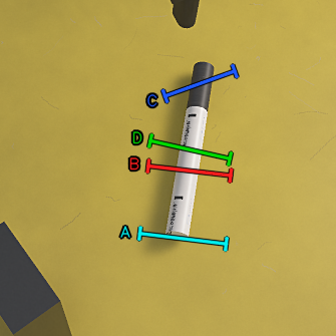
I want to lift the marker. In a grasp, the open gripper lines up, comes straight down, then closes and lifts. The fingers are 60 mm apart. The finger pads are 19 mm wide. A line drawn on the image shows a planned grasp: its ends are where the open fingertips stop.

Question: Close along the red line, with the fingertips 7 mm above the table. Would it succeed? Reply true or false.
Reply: true
